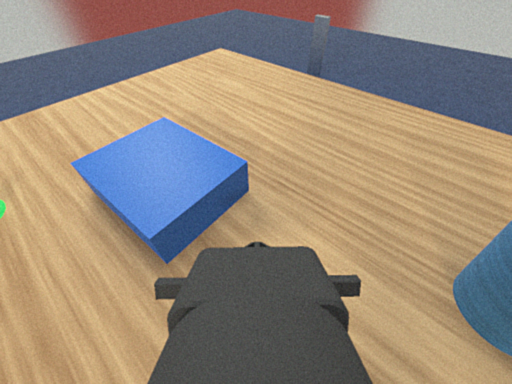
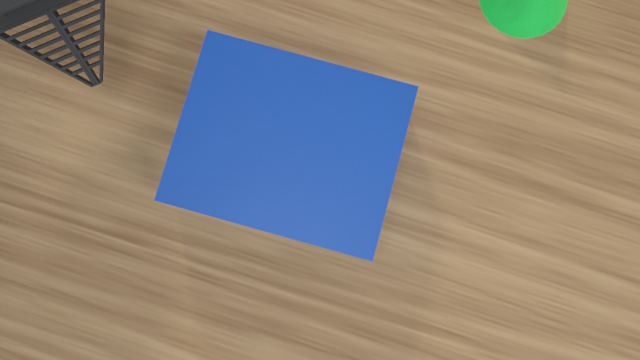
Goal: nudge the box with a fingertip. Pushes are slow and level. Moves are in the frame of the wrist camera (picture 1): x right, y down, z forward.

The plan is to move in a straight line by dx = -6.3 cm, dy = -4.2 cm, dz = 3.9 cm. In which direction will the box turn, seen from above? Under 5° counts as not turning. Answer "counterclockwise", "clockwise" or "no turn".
no turn

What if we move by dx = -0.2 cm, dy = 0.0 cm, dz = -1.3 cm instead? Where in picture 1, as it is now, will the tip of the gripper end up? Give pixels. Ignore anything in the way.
(254, 249)

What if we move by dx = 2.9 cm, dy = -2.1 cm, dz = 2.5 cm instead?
(293, 211)

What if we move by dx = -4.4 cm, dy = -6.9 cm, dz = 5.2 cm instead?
(209, 156)
